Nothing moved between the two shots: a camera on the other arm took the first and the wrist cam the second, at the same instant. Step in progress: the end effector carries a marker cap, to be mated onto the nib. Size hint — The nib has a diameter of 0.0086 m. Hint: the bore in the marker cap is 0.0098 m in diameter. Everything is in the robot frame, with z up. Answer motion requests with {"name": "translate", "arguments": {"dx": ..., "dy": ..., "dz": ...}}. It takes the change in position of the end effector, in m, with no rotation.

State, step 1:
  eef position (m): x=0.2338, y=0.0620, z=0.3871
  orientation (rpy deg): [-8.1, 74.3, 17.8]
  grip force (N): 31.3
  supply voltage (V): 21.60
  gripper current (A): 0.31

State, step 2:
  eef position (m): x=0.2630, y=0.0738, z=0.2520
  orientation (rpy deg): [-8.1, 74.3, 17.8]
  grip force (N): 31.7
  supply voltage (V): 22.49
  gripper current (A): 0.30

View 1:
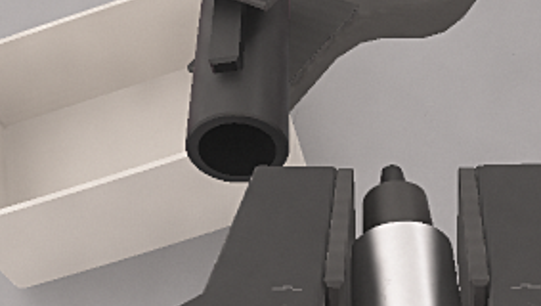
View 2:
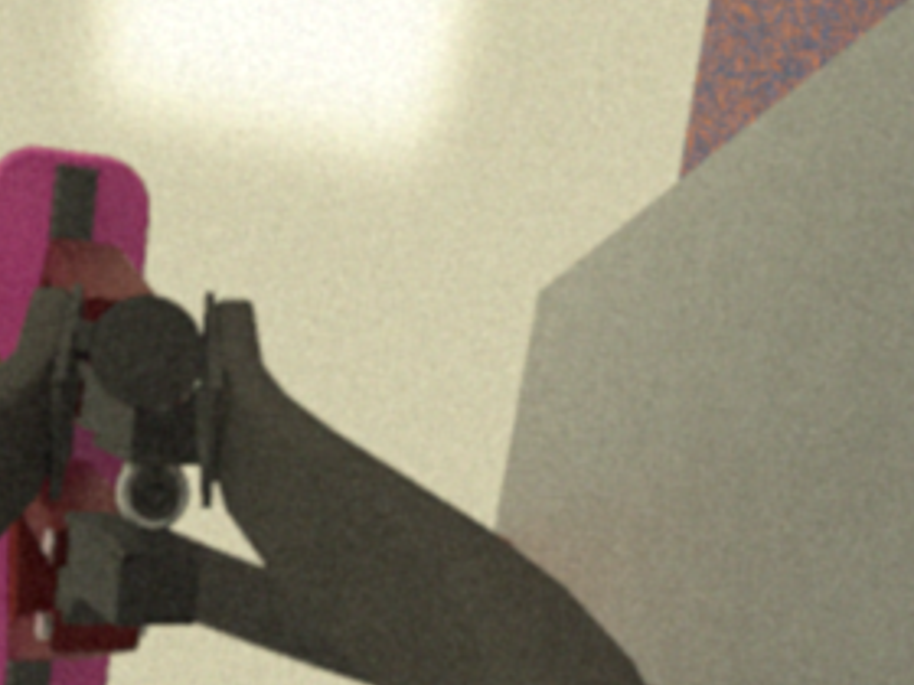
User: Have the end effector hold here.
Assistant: {"name": "translate", "arguments": {"dx": 0.0000, "dy": 0.0000, "dz": 0.0000}}
